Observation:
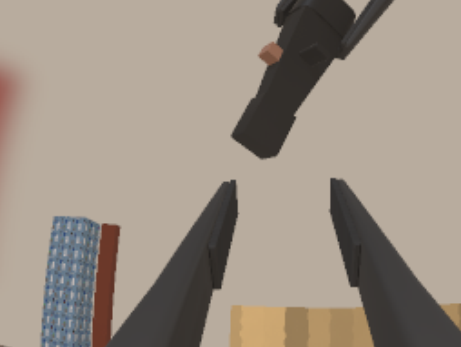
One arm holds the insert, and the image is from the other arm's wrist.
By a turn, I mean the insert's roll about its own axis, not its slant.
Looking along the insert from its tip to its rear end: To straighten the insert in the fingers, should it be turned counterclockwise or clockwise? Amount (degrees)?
30° counterclockwise
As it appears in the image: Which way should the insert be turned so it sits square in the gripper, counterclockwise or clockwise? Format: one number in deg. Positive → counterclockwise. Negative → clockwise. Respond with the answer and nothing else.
30
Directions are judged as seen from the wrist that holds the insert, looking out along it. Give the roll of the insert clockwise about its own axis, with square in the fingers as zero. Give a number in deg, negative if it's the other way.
-30
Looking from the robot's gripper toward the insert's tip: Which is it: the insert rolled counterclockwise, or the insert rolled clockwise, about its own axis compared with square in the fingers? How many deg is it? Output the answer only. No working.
30° counterclockwise
